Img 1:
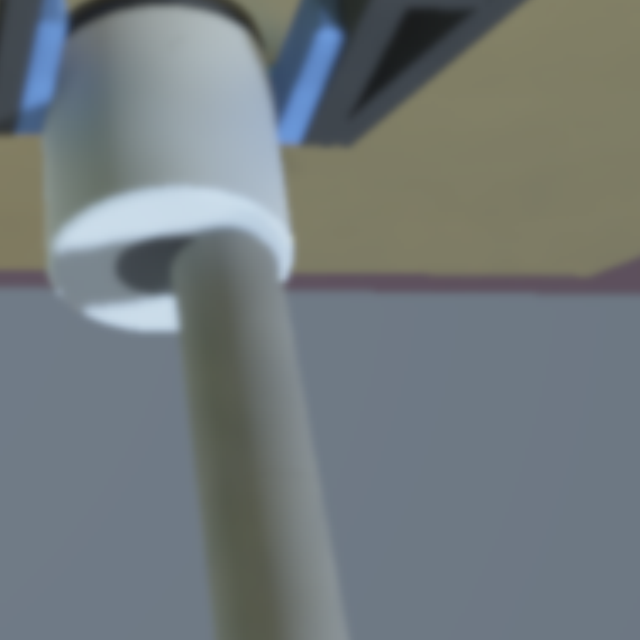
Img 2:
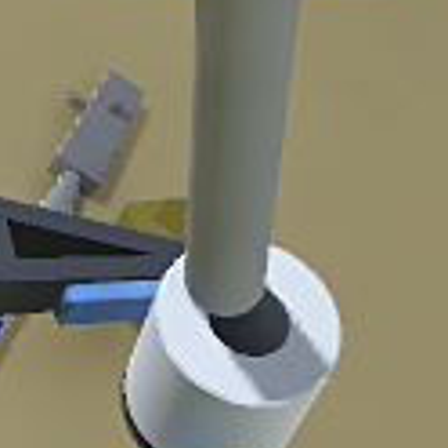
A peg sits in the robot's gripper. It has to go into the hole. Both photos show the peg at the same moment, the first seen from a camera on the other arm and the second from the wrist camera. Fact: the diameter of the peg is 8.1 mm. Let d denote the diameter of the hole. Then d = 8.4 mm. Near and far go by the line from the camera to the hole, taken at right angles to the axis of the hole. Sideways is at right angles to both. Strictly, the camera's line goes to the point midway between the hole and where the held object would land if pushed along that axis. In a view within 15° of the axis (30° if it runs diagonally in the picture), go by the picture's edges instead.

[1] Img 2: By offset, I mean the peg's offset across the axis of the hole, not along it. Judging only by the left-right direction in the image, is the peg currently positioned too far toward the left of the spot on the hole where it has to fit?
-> Yes

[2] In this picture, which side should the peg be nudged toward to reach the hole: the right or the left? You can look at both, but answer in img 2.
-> It should be nudged toward the right.

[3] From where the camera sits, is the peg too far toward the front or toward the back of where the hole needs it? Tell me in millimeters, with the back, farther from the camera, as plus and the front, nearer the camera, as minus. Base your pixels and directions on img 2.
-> +2.2 mm

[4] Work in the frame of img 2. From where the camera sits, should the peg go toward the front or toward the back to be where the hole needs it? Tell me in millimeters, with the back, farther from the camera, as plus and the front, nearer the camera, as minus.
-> -2.2 mm

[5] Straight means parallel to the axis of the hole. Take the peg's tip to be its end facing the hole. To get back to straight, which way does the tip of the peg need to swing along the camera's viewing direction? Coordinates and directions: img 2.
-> Toward the camera

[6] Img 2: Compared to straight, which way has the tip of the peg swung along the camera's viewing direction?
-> Away from the camera

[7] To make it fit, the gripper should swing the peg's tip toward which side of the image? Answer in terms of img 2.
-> Left

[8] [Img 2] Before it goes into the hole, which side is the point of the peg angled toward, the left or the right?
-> It's angled toward the right.

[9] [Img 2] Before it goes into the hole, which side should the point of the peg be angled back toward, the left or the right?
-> It should be angled back toward the left.
